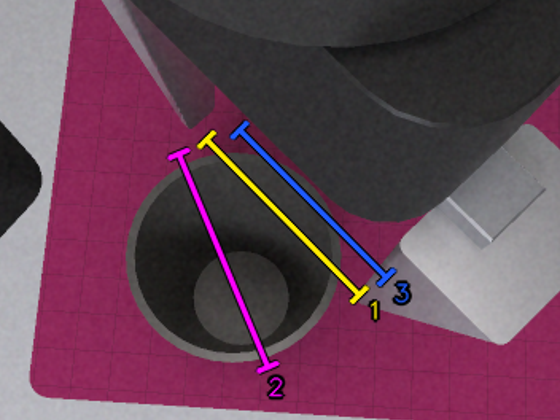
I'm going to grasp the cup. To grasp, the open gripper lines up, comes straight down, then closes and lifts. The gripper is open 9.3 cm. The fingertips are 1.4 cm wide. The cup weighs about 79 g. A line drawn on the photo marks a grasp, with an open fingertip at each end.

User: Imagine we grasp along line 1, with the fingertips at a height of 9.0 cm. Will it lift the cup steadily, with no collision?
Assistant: No
